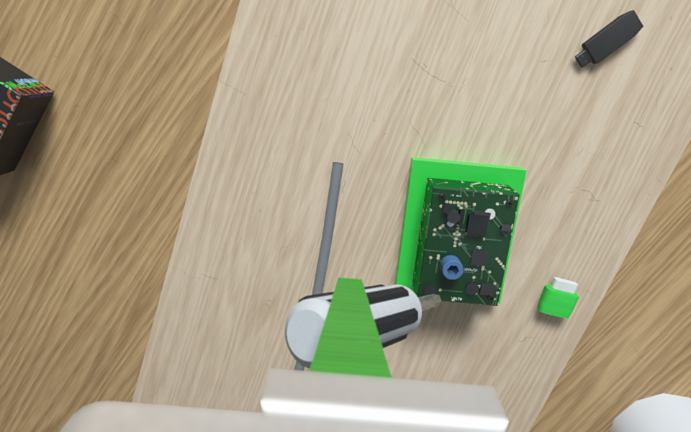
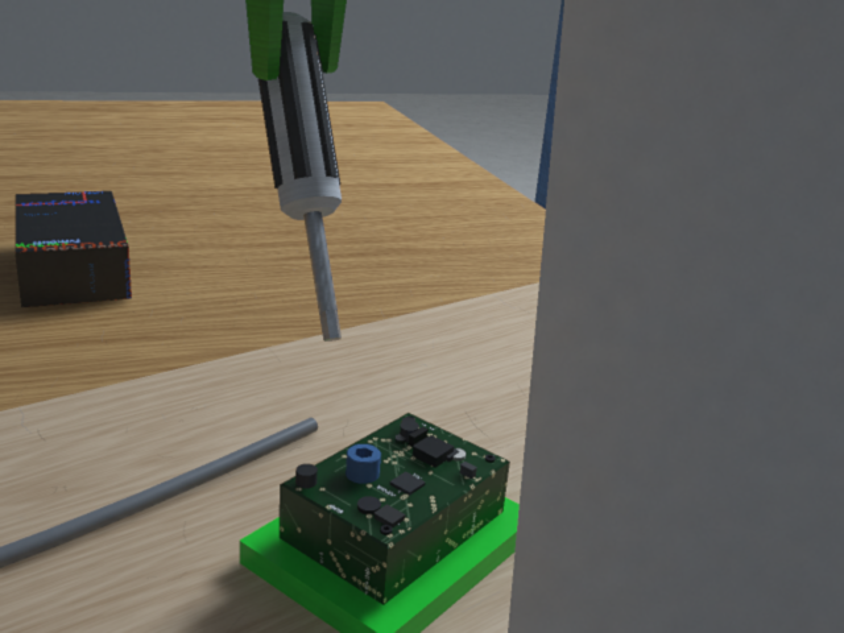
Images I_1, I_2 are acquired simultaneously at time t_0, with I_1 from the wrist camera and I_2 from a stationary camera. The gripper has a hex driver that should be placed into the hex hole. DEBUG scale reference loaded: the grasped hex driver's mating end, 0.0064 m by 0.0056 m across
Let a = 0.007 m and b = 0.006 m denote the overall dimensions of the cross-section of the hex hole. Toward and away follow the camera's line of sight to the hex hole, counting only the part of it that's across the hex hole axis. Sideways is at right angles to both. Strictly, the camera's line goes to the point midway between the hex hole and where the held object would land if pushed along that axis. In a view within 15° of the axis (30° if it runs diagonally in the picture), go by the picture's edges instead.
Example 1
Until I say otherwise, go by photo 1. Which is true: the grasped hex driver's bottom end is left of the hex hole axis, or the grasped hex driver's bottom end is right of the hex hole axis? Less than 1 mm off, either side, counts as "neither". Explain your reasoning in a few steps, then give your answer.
Tip at (435, 300), hex hole at (453, 270)
Gap along the axis ≈ 38.2 mm
Pushed straight in, it lands at (425, 269)
Its miss has a component of 25.5 px left
Scale that way ≈ 1.78 px/mm
Offset = 25.5 / 1.78 = 14.3 mm
=> Left

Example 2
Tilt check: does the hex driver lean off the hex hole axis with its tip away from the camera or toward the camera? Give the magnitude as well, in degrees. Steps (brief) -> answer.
Tip at (435, 300)
50 mm back along its center line: (395, 311)
If it were straight, that would be at (455, 355)
The difference has a component of 51.6 px toward the camera
At about 2.19 px/mm, that's 51.6 / 2.19 = 23.6 mm
Its rear end leans asin(23.6 / 50) = 28° that way, so its tip points away from the camera
=> Away, 28°

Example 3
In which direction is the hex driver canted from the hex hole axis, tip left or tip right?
Right

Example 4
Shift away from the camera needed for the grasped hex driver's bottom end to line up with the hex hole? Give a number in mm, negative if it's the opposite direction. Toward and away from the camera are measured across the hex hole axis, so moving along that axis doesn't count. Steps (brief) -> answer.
Photo 1: tip at (435, 300), hex hole at (453, 270)
Photo 2: tip at (332, 340), hex hole at (363, 452)
Let g be the gap along the axis, d the offset away from photo 1's camera, and s the offset to the right in photo 1
s ≈ -14.4 mm
In photo 1 it looks 9.7 mm out along the axis: 0.43 g + 0.9 d + 0.05 s = 9.7
In photo 2 it looks 37.2 mm out along the axis: 0.84 g - 0.54 d - 0.11 s = 37.2
Solving: g = 38.1 mm, d = -6.6 mm
=> 6.6
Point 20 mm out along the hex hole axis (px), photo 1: (460, 285)
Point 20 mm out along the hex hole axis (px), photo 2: (366, 402)
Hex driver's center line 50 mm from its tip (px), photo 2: (310, 198)
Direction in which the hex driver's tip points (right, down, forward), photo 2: [0.17, 0.98, -0.12]
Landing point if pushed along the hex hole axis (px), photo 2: (328, 436)

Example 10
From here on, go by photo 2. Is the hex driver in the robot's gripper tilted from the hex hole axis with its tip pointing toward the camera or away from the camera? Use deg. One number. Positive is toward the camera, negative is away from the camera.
33

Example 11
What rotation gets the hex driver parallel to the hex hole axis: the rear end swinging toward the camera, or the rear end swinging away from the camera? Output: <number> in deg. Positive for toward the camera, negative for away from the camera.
33
